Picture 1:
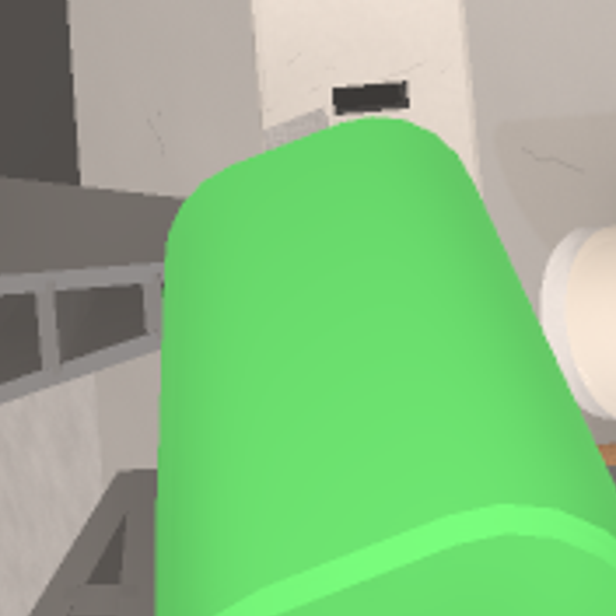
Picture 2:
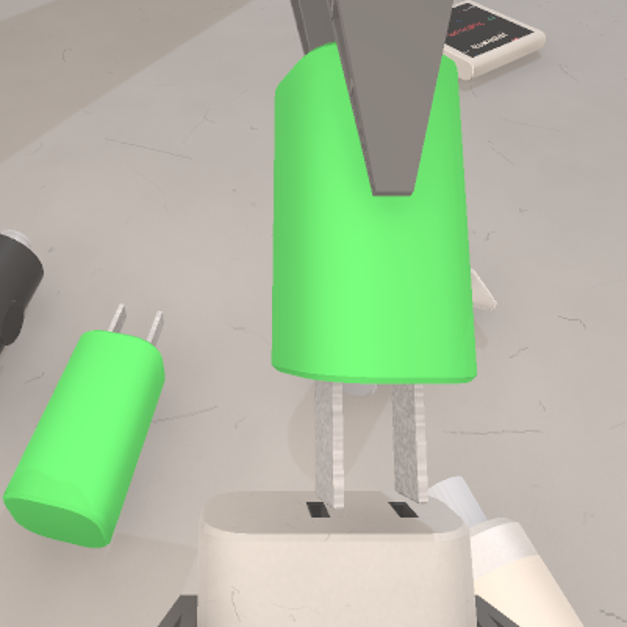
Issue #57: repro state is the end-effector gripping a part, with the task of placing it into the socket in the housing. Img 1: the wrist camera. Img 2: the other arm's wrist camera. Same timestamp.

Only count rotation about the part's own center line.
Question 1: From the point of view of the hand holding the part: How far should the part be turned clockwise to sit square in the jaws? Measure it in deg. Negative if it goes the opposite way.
+21
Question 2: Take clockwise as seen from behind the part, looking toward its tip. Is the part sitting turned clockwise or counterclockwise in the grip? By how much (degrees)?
21° counterclockwise
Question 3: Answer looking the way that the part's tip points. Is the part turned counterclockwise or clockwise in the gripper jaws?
Counterclockwise
